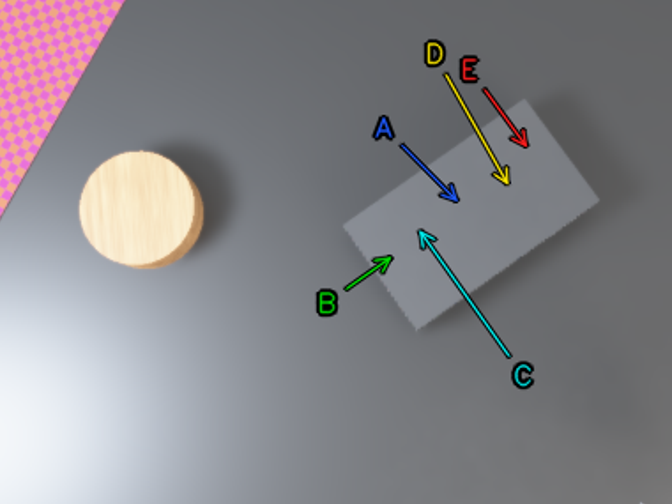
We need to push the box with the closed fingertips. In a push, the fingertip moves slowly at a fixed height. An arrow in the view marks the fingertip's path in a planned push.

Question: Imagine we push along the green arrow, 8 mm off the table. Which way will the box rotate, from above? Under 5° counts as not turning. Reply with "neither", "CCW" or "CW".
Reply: neither
